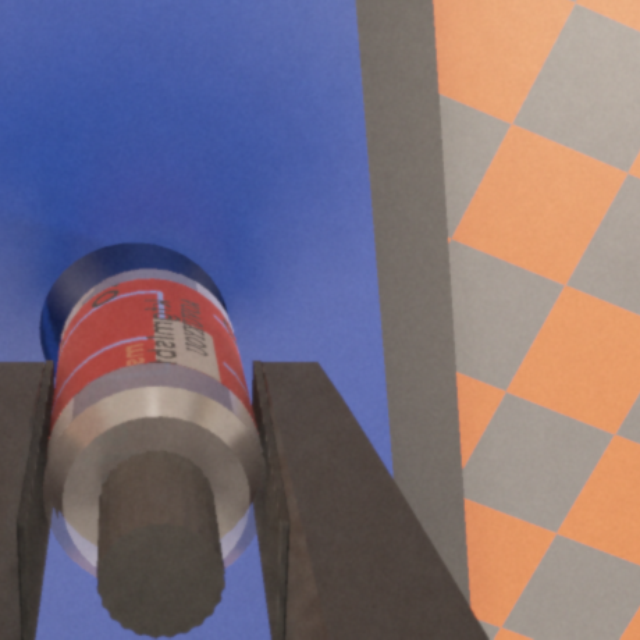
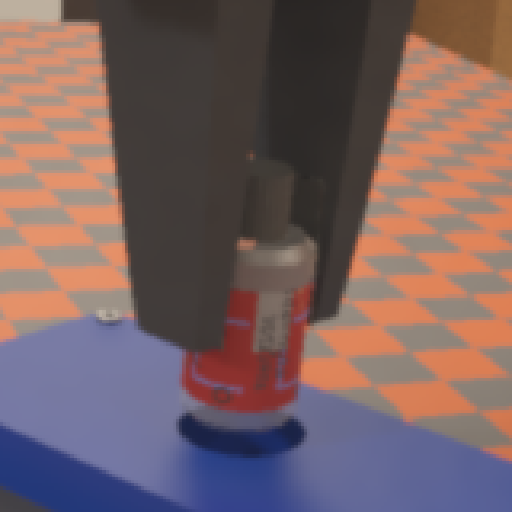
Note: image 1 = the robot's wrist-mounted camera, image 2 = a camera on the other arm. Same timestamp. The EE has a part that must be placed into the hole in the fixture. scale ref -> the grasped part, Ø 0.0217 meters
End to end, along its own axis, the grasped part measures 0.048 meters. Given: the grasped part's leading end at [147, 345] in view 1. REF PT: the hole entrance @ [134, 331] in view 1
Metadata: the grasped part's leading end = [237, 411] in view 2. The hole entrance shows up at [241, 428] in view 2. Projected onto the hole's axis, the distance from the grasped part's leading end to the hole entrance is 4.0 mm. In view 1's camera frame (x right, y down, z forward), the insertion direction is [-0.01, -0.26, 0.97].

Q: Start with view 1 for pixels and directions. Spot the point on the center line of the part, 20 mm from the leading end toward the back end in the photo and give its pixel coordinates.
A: [152, 422]
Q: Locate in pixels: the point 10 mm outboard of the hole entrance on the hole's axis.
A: [134, 368]
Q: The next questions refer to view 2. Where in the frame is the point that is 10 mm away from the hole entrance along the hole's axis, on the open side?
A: [246, 380]
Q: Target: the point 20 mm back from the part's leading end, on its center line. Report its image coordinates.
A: [247, 313]
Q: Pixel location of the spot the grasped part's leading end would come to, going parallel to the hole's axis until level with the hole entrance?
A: [235, 431]
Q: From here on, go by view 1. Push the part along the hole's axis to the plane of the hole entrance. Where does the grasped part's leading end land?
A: [147, 331]
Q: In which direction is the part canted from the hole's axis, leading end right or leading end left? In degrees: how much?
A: 0.9° left
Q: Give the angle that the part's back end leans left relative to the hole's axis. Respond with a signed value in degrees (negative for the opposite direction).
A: -0.9
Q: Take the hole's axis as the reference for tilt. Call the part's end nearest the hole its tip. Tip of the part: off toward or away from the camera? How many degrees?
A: Away, 2.9°
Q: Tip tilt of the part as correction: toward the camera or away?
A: As correction, the tip should be tilted 2.9° toward the camera.
